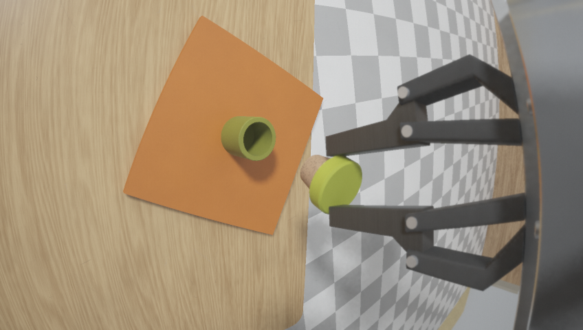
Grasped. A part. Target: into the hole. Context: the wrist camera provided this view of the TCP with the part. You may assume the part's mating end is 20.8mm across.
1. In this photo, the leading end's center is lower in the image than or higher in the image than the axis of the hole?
Lower
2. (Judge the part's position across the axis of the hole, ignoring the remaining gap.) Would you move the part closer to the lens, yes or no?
Yes
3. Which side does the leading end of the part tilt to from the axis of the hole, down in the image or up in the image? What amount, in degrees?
15 deg up
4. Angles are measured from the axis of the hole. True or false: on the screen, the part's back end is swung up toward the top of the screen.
False
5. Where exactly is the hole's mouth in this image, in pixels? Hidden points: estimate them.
(258, 139)
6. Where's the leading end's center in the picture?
(312, 168)
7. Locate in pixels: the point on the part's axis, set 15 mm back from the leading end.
(331, 181)
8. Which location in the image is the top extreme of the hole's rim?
(261, 122)
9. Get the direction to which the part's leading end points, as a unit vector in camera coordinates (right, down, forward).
[-0.58, -0.42, 0.70]
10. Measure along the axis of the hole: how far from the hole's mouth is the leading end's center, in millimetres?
42 mm
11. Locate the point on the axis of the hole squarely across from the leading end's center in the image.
(303, 146)
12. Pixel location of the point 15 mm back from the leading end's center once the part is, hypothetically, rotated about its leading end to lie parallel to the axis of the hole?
(333, 173)
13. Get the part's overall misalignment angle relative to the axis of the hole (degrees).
16
